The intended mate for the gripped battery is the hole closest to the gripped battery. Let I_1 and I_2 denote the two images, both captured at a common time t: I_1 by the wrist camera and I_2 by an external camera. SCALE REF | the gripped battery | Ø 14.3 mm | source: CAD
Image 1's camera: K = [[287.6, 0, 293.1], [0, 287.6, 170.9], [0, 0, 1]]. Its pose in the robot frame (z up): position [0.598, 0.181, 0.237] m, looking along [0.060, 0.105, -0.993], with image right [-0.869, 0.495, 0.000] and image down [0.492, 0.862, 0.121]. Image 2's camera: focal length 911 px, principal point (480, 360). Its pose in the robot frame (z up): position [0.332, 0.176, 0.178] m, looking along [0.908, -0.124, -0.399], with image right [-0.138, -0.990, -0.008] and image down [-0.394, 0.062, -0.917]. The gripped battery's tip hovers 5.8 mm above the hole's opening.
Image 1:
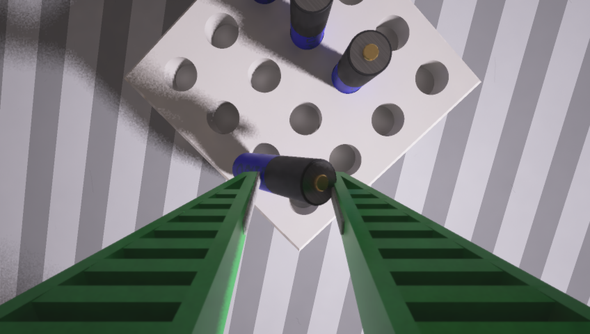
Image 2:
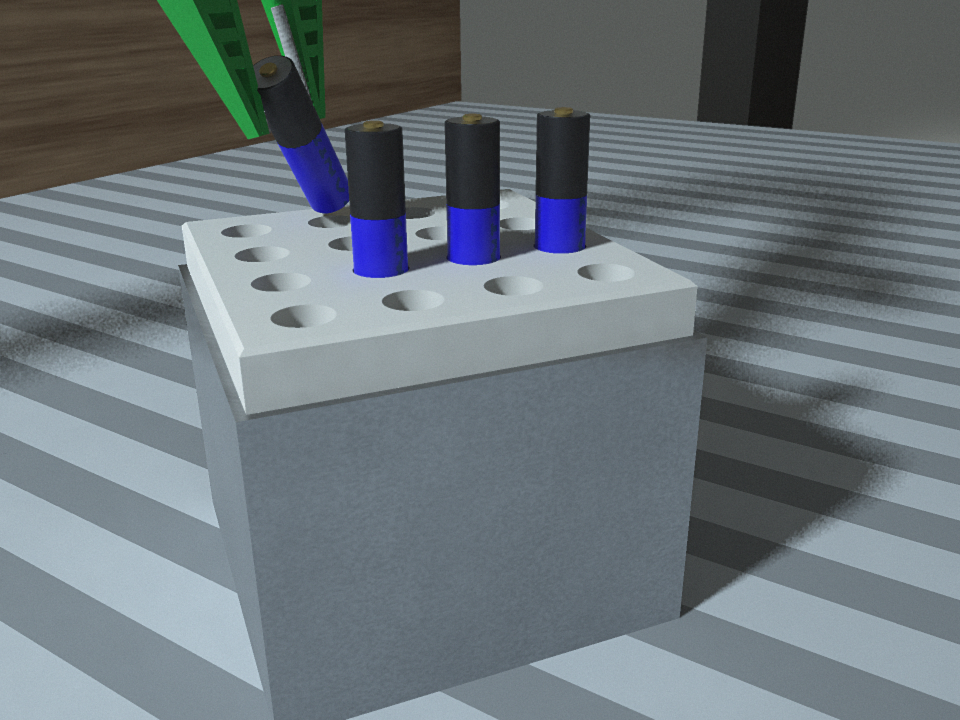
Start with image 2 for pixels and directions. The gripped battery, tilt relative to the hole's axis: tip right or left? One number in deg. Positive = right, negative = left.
17
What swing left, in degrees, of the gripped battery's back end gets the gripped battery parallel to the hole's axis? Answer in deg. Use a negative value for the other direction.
-17
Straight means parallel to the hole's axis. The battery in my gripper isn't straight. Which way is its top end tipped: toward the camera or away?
Toward the camera.
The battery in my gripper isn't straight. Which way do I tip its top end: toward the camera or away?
Away from the camera.
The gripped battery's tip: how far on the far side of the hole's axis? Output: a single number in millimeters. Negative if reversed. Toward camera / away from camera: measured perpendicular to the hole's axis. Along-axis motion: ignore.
8.0
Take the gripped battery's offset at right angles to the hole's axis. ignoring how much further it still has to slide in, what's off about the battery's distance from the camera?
it's too far
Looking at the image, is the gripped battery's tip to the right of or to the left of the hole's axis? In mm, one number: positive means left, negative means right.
-0.4
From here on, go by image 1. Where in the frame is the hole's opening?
(264, 159)
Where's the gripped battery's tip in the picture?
(247, 168)
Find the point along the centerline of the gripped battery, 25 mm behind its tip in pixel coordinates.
(276, 174)
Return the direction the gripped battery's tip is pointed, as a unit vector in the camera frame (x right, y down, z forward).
[-0.57, -0.09, 0.82]
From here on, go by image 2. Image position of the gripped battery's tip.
(331, 197)
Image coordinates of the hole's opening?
(332, 221)
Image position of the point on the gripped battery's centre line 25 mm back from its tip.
(302, 139)
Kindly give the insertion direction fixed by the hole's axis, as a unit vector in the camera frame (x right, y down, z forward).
[0.01, 0.92, 0.40]
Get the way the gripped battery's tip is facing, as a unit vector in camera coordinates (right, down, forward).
[0.21, 0.54, 0.82]
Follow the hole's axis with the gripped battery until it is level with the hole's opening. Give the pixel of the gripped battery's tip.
(332, 215)
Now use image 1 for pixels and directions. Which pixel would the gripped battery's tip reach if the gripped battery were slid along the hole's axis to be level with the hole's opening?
(249, 167)
